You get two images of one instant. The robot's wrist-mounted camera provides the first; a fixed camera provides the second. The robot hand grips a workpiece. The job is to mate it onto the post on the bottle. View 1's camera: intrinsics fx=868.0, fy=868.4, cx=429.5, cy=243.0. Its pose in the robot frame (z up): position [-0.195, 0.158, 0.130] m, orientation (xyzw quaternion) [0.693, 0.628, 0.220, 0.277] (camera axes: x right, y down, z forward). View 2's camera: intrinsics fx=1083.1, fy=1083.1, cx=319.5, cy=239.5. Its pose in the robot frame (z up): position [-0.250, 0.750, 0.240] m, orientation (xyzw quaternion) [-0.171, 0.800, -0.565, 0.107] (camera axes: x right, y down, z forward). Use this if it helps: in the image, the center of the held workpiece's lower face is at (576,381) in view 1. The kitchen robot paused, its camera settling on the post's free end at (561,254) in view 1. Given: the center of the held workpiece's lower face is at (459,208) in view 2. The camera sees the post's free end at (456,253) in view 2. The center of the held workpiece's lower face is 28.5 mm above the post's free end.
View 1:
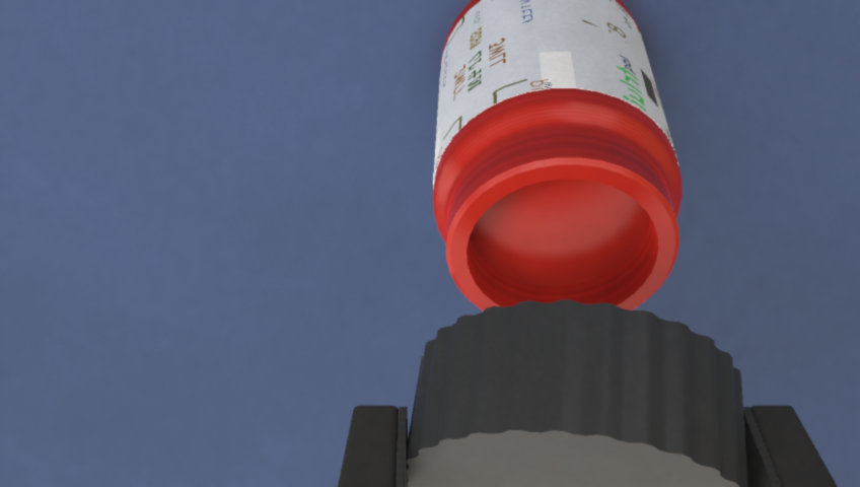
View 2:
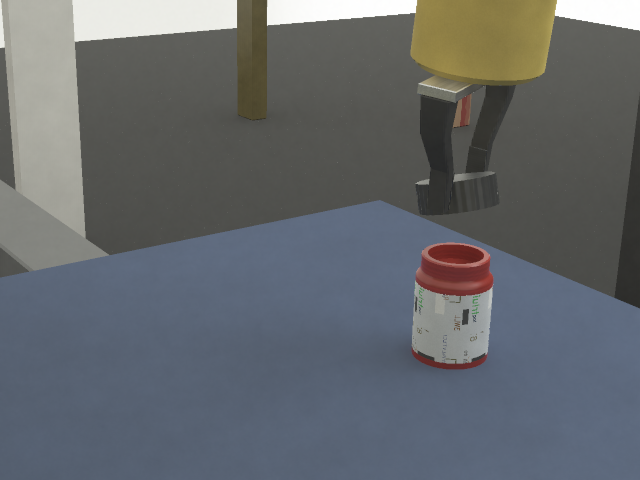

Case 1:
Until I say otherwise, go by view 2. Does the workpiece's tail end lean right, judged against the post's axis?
no
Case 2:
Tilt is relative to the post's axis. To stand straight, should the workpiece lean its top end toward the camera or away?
toward
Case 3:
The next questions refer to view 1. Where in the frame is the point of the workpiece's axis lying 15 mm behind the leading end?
(570,478)
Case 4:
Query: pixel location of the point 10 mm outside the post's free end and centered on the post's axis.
(565,295)
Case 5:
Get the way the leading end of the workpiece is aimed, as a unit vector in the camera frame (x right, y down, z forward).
[0.14, -0.82, 0.55]
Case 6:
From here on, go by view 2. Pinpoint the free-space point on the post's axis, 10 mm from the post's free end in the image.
(457,237)
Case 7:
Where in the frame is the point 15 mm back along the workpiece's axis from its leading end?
(455,182)
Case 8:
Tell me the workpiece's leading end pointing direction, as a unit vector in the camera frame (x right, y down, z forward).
[0.14, 0.98, 0.13]
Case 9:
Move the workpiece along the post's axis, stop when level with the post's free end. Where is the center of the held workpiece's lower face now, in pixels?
(456,253)
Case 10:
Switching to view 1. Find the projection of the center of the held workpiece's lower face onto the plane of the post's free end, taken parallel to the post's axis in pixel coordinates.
(562,254)
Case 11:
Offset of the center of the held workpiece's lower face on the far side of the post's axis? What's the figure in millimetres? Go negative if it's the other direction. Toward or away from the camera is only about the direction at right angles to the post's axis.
-0.1
